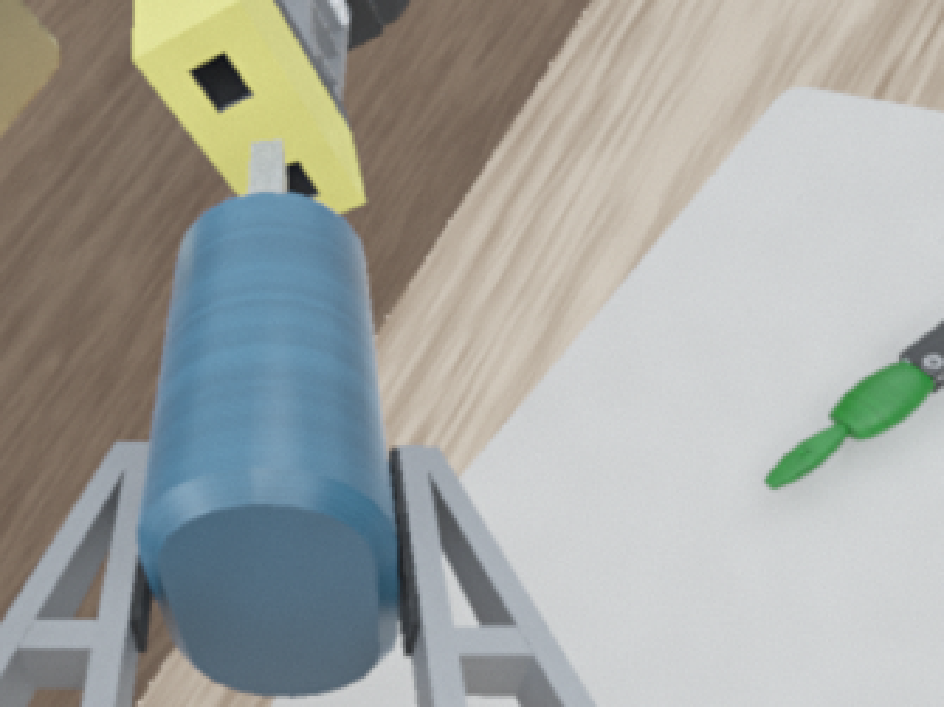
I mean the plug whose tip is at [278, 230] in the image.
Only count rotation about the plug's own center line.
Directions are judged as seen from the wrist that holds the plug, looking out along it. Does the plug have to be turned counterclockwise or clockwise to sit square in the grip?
clockwise
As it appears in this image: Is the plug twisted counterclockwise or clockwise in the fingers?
counterclockwise
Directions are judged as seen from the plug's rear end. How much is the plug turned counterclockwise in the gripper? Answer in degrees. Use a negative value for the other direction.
7
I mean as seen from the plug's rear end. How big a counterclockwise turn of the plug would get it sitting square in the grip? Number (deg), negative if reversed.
-7
